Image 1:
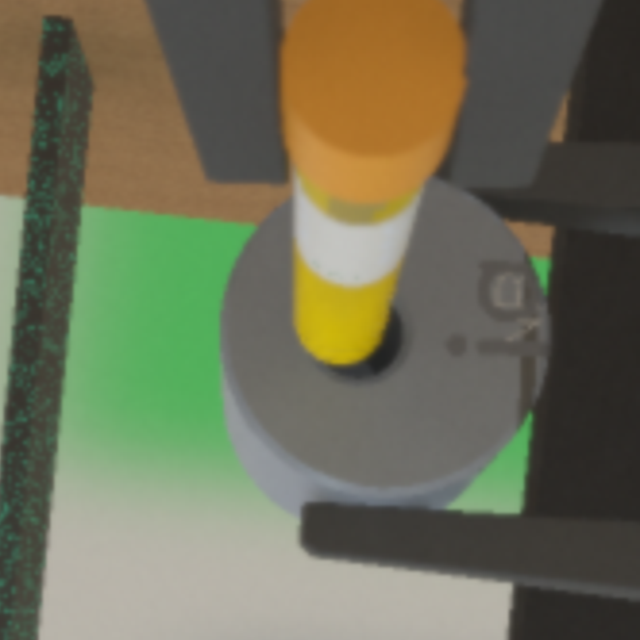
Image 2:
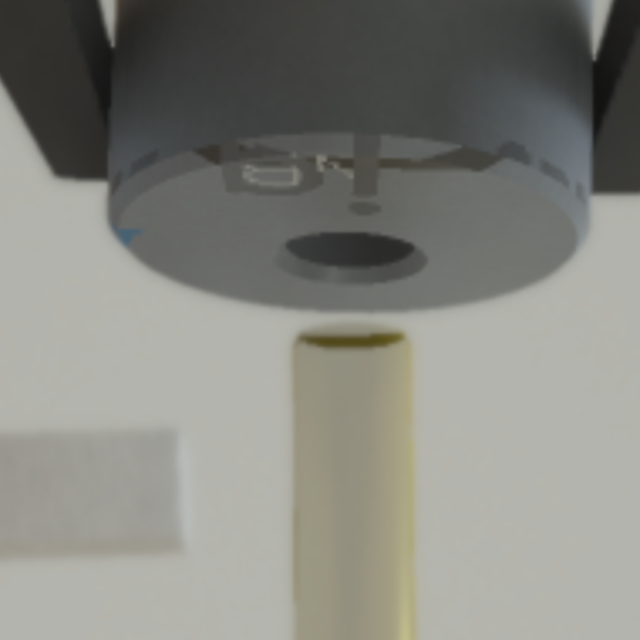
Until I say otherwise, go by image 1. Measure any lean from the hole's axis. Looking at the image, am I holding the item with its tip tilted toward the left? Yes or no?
No
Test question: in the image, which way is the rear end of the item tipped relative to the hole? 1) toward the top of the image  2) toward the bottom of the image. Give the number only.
2
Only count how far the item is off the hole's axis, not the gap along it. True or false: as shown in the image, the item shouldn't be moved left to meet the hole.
True
